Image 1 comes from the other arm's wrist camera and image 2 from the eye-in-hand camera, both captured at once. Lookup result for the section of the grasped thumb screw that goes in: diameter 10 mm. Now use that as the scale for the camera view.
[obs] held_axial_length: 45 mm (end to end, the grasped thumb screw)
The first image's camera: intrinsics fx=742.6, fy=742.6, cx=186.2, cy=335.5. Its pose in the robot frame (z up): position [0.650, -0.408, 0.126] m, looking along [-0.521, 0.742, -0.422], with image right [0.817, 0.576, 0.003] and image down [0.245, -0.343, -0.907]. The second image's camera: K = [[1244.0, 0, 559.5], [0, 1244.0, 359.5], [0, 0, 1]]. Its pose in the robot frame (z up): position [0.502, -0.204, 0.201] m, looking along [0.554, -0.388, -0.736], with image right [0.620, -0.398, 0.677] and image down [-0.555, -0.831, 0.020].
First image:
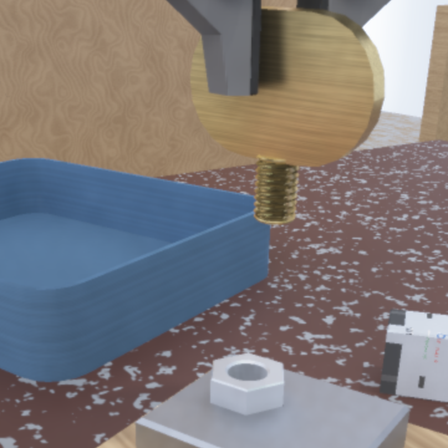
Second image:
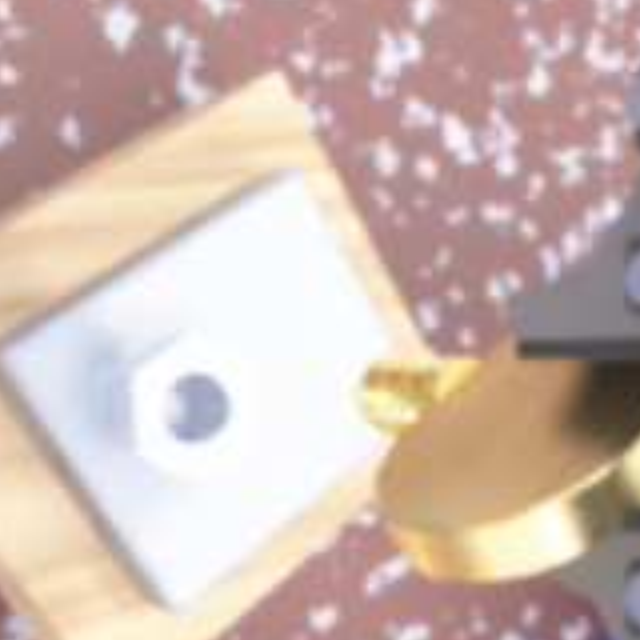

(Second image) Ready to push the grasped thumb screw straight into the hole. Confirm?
No. Tilt the grasped thumb screw's tail end 4 degrees towards the camera, pivoting on its tip. Shift the grasped thumb screw 3.9 mm down in the image and 3.0 mm towards the camera. Then slide it straight in.
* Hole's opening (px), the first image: [247, 370]
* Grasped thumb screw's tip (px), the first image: [274, 218]
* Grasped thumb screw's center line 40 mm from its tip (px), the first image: [285, 35]
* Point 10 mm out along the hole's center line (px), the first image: [249, 335]
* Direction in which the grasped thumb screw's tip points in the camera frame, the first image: [0.00, 0.88, 0.48]
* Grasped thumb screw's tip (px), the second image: [386, 394]
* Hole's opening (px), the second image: [198, 408]
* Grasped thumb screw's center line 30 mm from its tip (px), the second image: [569, 413]
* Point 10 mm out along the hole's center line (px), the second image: [232, 411]
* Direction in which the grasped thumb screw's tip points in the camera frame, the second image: [-0.72, -0.05, 0.69]
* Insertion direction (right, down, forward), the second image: [-0.68, -0.02, 0.74]
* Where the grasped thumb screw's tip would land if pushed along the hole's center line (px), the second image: [220, 382]
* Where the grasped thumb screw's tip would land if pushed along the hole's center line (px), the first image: [265, 373]

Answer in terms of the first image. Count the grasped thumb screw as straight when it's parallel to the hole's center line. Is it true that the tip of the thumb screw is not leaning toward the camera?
Yes

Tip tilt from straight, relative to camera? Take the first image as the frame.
4° away from the camera.

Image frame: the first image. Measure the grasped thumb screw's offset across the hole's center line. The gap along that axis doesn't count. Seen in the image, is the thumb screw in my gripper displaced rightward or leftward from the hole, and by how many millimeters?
Rightward, 4.7 mm

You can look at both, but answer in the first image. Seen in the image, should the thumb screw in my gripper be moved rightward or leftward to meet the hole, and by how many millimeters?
Leftward, 4.7 mm
